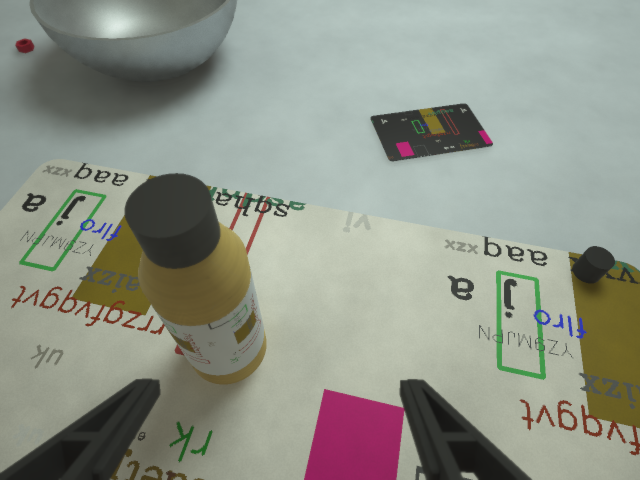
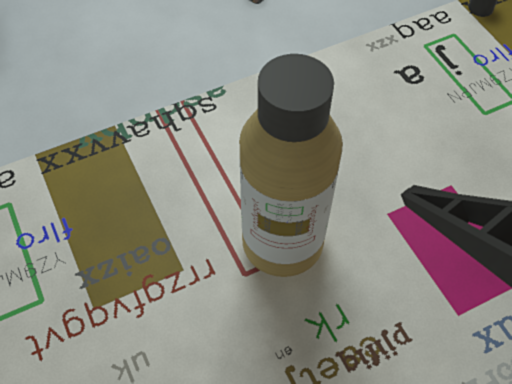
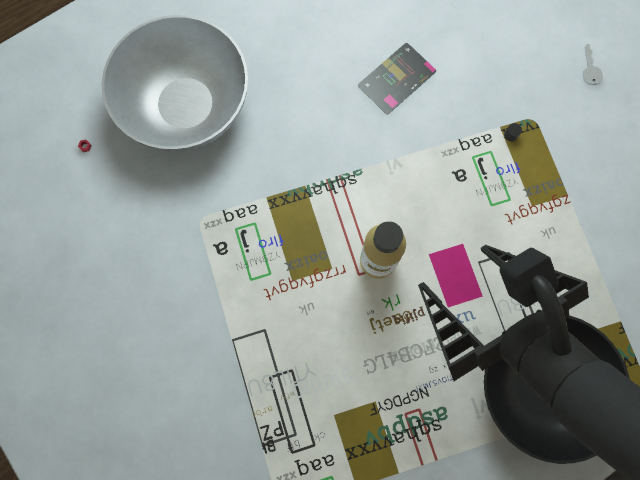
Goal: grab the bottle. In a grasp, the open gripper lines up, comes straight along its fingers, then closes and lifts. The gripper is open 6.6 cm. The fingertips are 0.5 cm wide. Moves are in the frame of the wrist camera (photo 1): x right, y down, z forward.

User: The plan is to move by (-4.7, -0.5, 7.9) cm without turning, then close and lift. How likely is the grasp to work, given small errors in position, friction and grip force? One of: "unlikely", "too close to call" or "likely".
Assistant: likely
